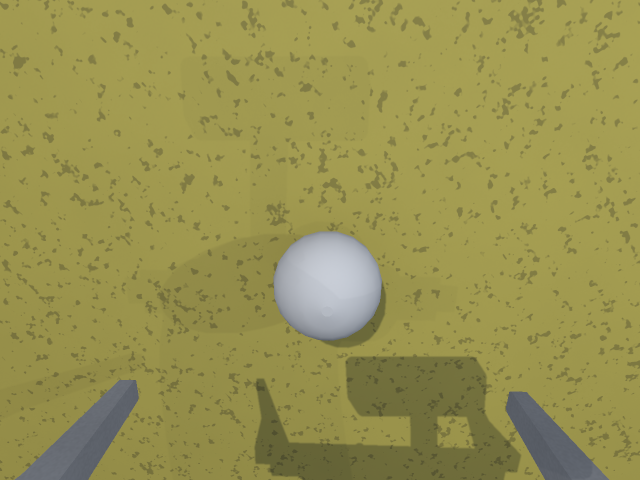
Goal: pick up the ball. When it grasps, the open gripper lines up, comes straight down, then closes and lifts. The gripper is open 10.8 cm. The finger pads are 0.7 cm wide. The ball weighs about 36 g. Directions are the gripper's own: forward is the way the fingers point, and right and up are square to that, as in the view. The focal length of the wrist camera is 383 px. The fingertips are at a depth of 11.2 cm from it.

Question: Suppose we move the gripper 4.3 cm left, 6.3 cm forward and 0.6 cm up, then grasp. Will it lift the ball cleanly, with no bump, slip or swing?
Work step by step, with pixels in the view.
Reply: Open fingertips: (106, 277) and (348, 283)
Their height above the table: 2.8 cm
Way in: a finger hits the ball at (351, 306).
Answer: No

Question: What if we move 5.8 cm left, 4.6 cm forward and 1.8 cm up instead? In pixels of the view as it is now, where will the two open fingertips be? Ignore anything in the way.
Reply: (39, 266) and (313, 273)

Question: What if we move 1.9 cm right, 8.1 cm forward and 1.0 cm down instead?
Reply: (254, 296) and (470, 301)

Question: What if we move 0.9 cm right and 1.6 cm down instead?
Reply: (172, 433) and (526, 444)

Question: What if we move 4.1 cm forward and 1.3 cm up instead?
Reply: (184, 288) and (466, 296)

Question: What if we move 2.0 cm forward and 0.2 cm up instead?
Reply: (164, 343) and (482, 352)

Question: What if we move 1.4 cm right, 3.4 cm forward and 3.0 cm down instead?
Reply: (221, 392) and (492, 400)

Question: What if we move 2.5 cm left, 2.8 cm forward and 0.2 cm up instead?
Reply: (104, 329) and (403, 337)
